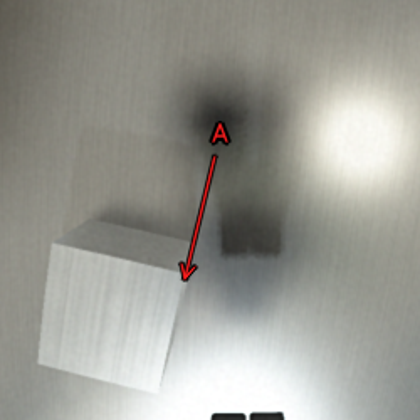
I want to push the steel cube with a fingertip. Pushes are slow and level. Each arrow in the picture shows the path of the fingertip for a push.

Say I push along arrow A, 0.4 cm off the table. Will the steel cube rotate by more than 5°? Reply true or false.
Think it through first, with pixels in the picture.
The push goes from (214, 156) to (184, 278).
In the picture, it goes mostly down.
The center of mass is at (119, 299). Projected to the push's height, it's at (128, 286).
The push's line passes right of the center of mass.
Pushing down, right of the center of mass, turns it clockwise.
Answer: true
